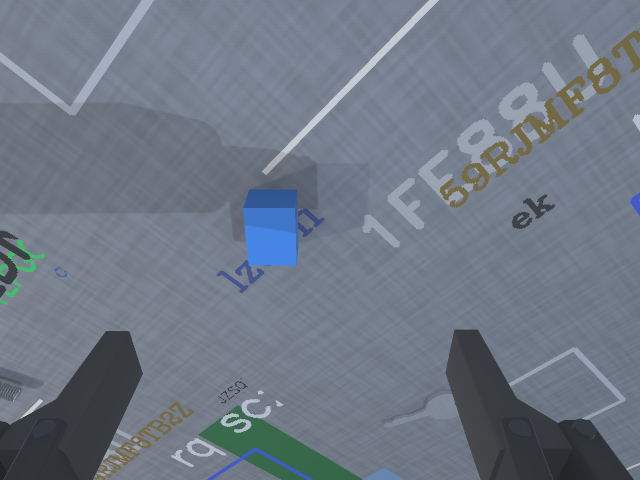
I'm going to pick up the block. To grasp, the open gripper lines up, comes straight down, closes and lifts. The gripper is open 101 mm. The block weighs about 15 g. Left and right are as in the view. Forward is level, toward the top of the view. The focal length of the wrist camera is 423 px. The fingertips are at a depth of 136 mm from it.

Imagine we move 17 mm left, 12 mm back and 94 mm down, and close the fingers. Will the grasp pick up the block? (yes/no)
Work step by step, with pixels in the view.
Open fingertips: [176, 237] and [367, 236]
Their height above the table: 7 mm
Way in: clear.
The fingers overlap it by 14 mm from their tips.
Width at the pads: 24 mm
Once gripped, the pads press on it head-on.
Weight: about 15 g
Center of mass: [272, 227], 10 mm horizontally from the middle of where it's gripped
The pads can hold that.
Answer: yes

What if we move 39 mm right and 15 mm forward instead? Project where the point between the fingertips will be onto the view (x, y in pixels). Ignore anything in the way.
[420, 319]

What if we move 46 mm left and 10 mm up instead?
[137, 378]

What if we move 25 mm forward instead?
[289, 290]

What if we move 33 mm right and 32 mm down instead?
[384, 292]
